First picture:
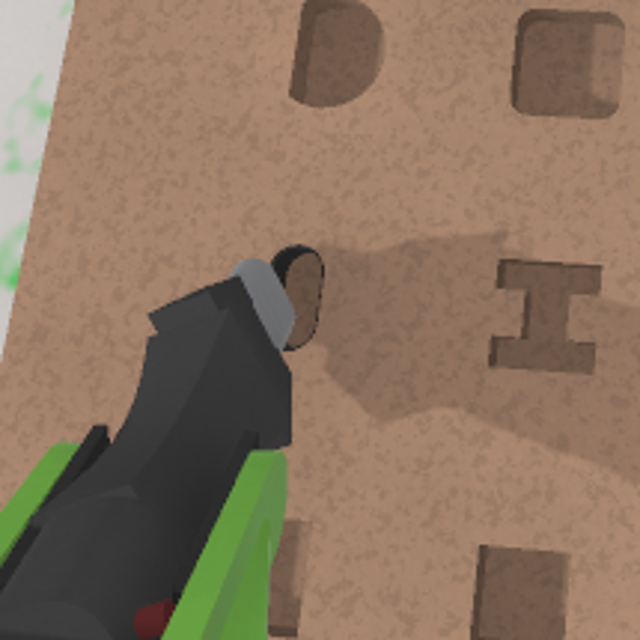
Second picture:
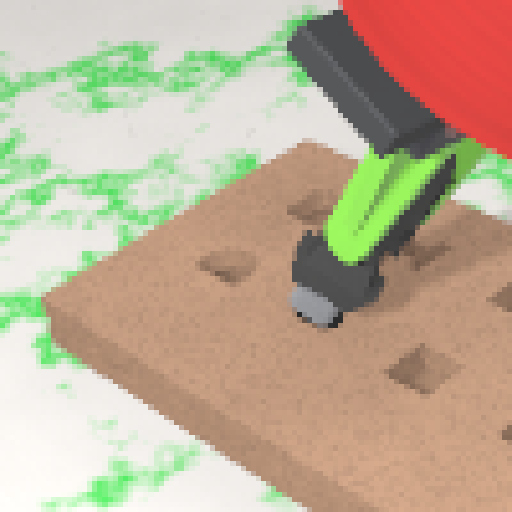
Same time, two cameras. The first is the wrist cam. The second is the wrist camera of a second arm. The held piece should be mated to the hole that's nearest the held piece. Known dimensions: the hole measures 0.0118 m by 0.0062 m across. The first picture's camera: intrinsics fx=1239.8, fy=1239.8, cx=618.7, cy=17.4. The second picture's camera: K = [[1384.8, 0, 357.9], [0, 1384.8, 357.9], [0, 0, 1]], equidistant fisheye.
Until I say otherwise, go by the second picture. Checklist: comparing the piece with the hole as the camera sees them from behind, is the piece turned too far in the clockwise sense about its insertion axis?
No

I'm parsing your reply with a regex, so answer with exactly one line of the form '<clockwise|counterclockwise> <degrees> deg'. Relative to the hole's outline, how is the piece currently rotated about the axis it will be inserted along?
counterclockwise 24.0 deg

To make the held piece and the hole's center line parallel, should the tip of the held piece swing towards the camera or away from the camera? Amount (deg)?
Towards, 23.5°

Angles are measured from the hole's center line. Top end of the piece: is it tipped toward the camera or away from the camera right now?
toward

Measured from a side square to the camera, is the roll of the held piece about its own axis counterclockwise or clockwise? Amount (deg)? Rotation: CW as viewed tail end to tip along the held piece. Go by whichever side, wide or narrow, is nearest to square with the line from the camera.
Hard to tell from this view: probably between 1.0° clockwise and 41.0° counterclockwise. A closer look or another angle would help.

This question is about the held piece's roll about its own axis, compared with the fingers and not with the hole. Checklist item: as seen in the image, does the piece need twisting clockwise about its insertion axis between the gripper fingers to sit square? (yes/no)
Yes

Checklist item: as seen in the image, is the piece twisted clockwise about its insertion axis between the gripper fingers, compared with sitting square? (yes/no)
No

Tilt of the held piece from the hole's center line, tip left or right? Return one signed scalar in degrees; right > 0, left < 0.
-25.7

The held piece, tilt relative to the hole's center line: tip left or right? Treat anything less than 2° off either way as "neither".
Left

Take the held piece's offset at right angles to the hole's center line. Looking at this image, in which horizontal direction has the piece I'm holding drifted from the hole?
To the left.

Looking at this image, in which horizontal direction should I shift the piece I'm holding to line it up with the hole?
To the right.

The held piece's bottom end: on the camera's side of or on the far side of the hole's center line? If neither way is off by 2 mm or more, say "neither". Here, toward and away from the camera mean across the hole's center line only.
neither

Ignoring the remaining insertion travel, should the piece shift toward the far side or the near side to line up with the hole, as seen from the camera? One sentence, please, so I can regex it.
It should shift toward the far side.
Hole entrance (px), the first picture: (292, 297)
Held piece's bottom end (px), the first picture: (265, 294)
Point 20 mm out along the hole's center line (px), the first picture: (229, 284)
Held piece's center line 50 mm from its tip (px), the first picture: (95, 619)
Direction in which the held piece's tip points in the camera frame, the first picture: [0.00, -0.30, 0.95]
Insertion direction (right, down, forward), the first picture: [0.08, 0.28, 0.96]
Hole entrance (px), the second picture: (319, 314)
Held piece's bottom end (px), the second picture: (310, 309)
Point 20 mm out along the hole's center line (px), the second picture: (308, 237)
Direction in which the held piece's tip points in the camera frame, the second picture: [-0.39, 0.49, 0.78]
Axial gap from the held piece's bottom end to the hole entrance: 3 mm
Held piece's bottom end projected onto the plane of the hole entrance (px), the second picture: (311, 320)
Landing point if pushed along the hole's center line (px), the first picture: (273, 296)
